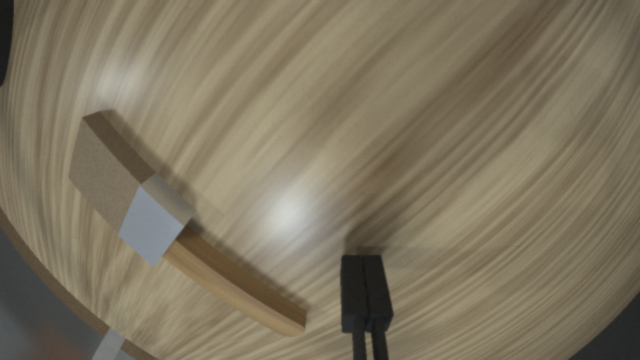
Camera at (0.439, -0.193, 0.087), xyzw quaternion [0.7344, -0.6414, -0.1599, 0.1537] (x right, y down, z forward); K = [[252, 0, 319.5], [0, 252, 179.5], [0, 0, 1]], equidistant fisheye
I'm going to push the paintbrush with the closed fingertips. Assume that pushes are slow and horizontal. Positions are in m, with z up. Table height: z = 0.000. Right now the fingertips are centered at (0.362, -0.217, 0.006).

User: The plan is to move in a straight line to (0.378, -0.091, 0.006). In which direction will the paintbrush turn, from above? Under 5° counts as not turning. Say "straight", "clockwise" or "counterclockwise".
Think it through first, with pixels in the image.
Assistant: The push goes from (360, 264) to (111, 192).
In the image, it goes mostly left.
The center of mass is at (164, 233).
The push's line passes above the center of mass.
Pushing left, above the center of mass, turns it counterclockwise.
Answer: counterclockwise

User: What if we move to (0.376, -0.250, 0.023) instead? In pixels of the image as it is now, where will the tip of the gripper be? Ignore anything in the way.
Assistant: (449, 271)

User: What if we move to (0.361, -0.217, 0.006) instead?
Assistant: (359, 266)

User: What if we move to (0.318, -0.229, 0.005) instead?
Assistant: (362, 317)
